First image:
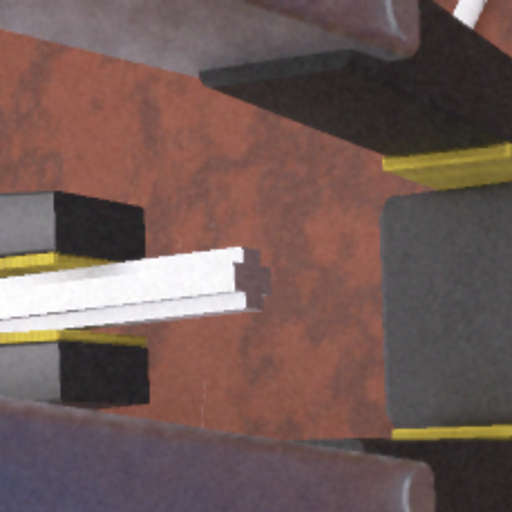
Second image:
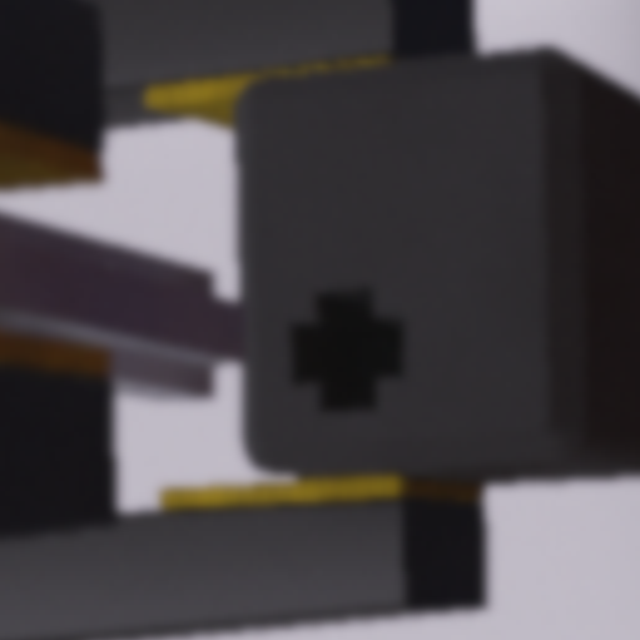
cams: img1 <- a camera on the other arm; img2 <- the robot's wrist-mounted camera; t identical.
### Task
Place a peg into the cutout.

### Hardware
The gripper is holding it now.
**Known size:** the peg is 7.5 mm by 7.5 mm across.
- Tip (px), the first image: (253, 278)
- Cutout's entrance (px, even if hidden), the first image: (413, 273)
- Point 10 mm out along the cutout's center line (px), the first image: (345, 280)
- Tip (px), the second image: (189, 337)
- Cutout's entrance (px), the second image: (346, 350)
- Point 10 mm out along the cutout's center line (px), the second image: (289, 337)
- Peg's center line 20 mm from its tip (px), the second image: (16, 296)
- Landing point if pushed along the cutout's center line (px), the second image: (334, 367)
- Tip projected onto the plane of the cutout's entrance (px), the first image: (409, 263)
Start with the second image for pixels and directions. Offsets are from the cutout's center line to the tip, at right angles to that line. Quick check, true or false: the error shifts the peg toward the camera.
False
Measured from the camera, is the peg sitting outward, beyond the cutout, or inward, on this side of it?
Outward
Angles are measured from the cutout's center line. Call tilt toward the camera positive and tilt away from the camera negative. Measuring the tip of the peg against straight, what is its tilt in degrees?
+4°
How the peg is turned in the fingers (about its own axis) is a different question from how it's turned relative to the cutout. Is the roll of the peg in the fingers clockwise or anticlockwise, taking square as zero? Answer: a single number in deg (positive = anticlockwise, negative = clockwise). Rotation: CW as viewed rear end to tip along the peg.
-1
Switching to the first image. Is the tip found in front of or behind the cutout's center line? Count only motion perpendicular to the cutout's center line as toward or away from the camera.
In front
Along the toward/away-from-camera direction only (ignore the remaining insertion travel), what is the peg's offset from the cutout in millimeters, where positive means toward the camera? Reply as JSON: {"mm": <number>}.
{"mm": 1}
